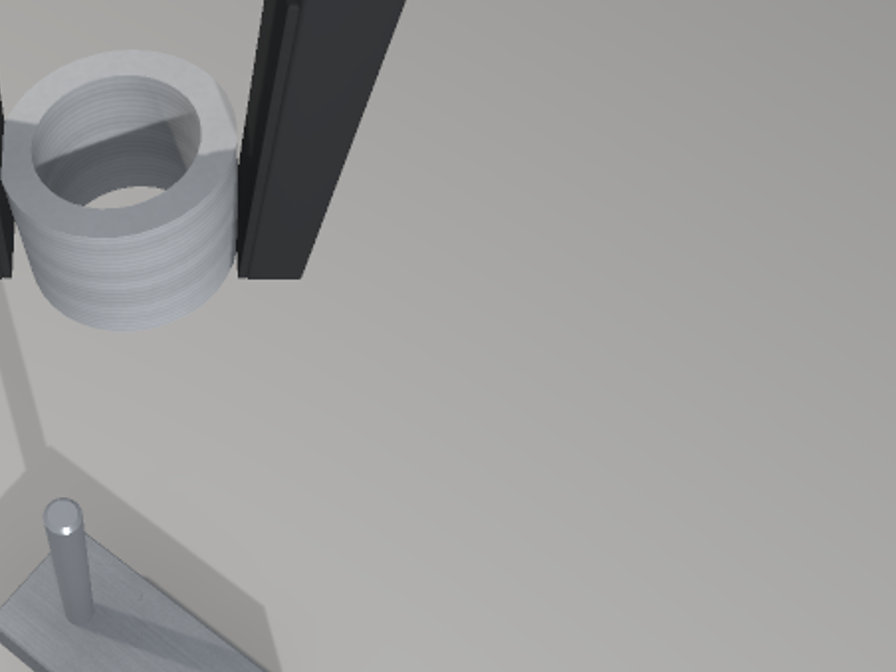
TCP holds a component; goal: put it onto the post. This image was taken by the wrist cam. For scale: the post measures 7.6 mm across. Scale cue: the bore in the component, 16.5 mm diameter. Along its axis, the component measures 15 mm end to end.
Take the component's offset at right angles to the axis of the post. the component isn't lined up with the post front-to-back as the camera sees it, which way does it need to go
forward, toward the camera

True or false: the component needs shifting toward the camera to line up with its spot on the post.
True

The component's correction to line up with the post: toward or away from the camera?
Toward

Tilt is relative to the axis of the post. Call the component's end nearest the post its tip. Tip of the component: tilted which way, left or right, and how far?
7° to the right

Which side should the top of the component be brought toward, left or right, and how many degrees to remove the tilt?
Right, 7°

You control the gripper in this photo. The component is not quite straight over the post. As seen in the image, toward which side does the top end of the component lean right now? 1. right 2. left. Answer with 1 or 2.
2

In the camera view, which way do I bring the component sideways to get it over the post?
To the left
